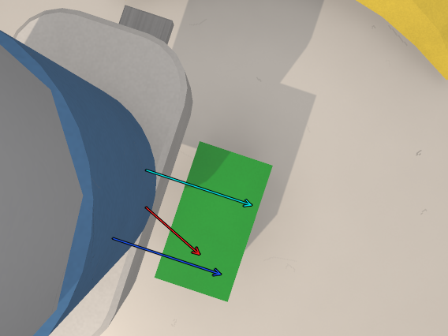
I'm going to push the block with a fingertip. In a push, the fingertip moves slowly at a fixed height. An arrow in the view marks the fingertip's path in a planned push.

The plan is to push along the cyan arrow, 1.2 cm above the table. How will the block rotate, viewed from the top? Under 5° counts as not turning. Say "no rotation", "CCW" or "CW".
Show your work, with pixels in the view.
The push goes from (146, 170) to (250, 204).
In the view, it goes mostly right.
The center of mass is at (213, 214).
The push's line passes above the center of mass.
Pushing right, above the center of mass, turns it clockwise.
Answer: CW
